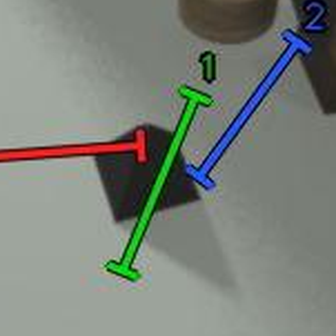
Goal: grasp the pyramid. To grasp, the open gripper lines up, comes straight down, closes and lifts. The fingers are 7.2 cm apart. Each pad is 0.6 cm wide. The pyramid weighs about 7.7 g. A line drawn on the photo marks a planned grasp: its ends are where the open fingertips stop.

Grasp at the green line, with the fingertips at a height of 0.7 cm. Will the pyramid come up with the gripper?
No
